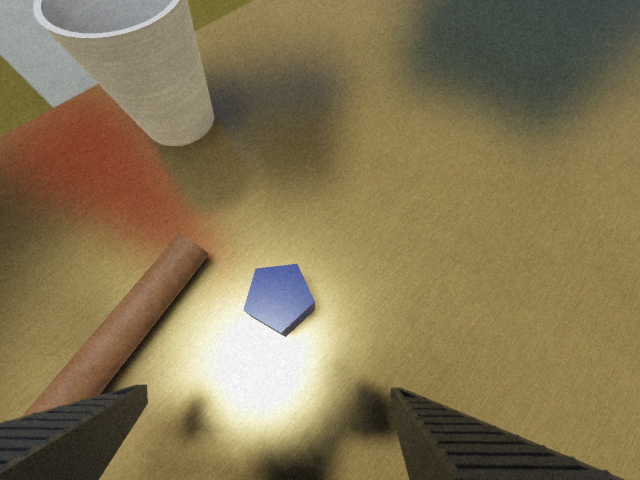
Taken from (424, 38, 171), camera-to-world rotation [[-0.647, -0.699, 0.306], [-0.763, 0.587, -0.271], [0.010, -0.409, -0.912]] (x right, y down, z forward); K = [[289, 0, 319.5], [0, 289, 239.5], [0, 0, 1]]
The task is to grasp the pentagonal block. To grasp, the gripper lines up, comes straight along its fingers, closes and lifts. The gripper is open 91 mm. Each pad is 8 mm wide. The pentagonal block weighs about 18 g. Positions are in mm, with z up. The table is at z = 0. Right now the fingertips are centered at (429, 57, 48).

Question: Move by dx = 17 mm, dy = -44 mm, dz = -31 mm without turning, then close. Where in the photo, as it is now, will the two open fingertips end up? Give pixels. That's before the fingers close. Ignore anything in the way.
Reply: (240, 301) and (411, 303)

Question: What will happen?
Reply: It's held firmly, and lifts cleanly.

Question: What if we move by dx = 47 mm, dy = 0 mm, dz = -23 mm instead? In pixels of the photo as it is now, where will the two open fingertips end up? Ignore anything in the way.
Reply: (128, 308) and (311, 311)

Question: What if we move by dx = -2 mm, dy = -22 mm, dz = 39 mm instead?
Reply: (151, 351) and (486, 355)

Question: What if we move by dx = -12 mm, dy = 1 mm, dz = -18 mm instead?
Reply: (181, 416) and (399, 419)

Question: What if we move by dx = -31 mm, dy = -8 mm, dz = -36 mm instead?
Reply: (237, 433) and (433, 435)

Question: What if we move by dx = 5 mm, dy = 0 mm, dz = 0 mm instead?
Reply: (141, 383) and (381, 385)

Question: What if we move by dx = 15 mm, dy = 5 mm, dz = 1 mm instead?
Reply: (115, 371) and (353, 373)

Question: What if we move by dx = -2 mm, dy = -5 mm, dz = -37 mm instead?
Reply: (198, 385) and (382, 387)
